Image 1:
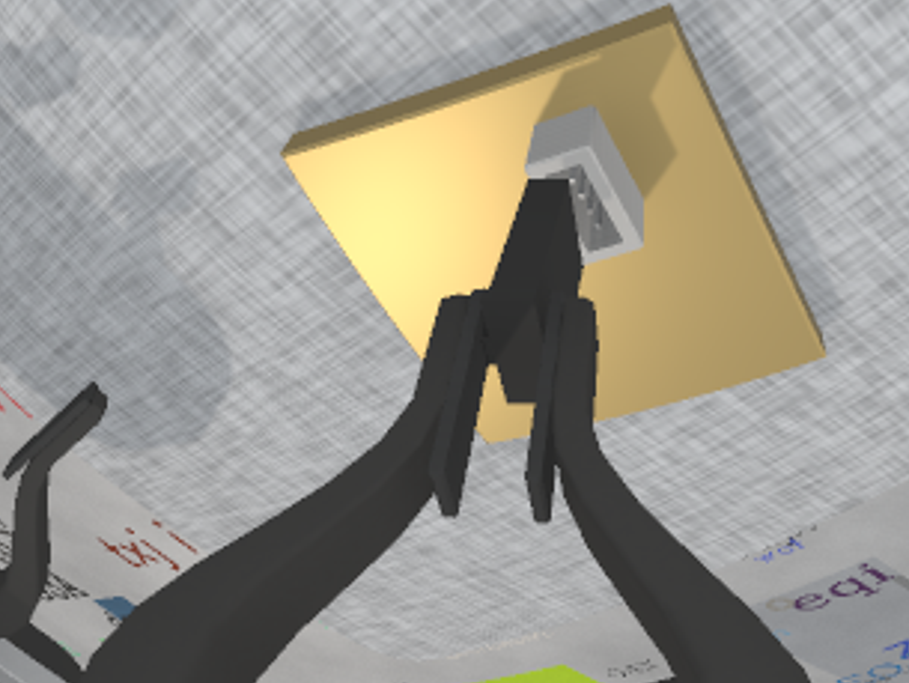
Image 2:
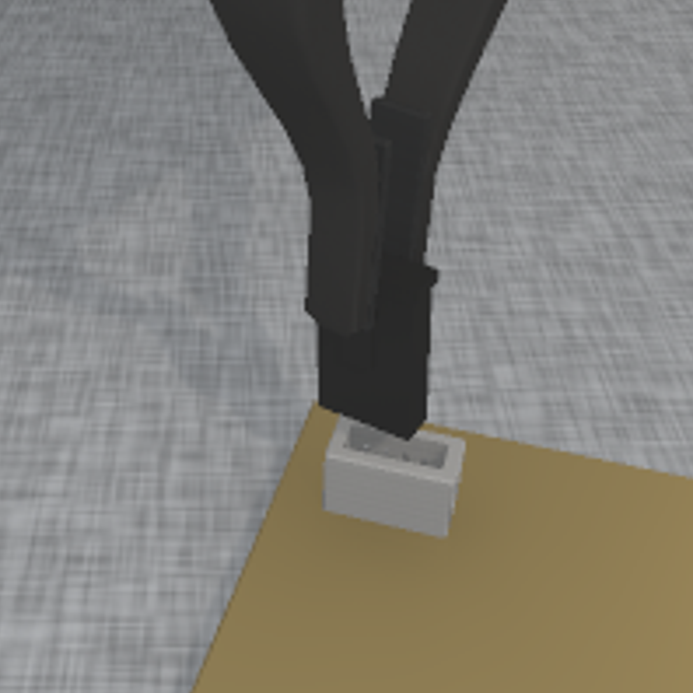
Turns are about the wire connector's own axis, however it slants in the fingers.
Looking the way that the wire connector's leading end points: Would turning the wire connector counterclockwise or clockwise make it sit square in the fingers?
Clockwise

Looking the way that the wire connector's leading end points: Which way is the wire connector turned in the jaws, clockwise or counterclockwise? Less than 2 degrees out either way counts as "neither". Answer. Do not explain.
Counterclockwise
